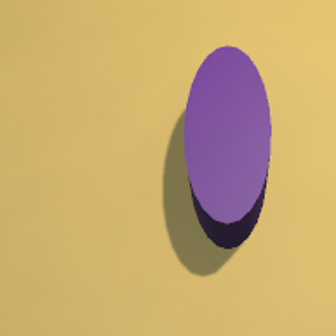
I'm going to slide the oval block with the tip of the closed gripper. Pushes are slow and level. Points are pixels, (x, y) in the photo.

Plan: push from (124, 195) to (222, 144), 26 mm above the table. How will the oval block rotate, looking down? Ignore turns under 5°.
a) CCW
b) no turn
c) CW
b
